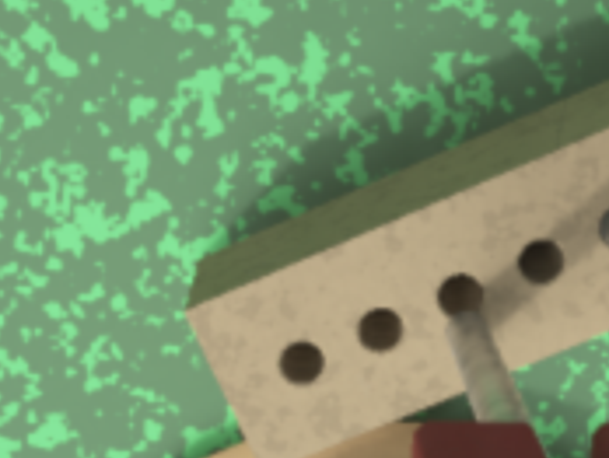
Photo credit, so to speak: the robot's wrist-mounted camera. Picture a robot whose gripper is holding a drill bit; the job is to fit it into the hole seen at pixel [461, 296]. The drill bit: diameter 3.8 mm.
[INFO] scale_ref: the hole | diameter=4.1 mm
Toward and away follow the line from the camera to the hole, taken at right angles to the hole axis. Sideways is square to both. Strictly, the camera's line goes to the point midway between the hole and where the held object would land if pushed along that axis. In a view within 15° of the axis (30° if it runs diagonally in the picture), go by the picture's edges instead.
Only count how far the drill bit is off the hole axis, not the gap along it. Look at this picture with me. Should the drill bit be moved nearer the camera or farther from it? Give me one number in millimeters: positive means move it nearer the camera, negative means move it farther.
+3.0 mm
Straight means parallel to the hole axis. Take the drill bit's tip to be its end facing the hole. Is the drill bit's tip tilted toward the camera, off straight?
Yes.
